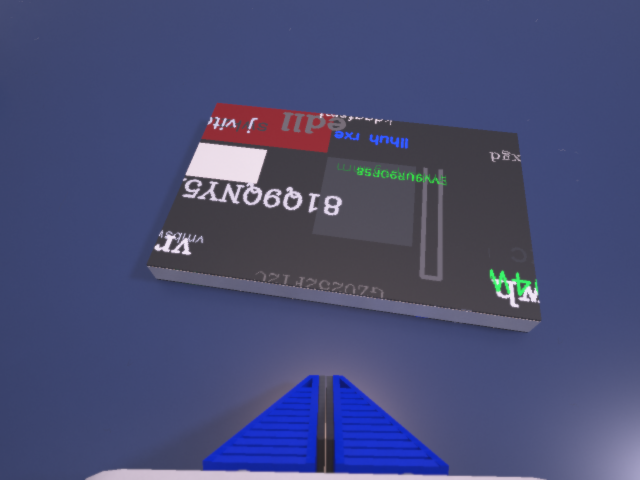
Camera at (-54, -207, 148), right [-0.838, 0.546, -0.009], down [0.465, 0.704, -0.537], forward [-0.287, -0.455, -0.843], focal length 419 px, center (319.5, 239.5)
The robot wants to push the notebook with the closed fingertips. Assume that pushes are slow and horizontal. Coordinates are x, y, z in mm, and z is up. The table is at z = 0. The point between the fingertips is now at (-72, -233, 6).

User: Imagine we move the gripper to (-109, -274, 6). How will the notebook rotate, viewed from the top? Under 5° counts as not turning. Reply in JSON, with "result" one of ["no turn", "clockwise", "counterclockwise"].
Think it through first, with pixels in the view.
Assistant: The push goes from (325, 391) to (346, 248).
In the view, it goes mostly up.
The center of mass is at (349, 201).
The push's line passes through the center of mass.
Pushing up, through the center of mass, slides it with almost no turn.
Answer: {"result": "no turn"}
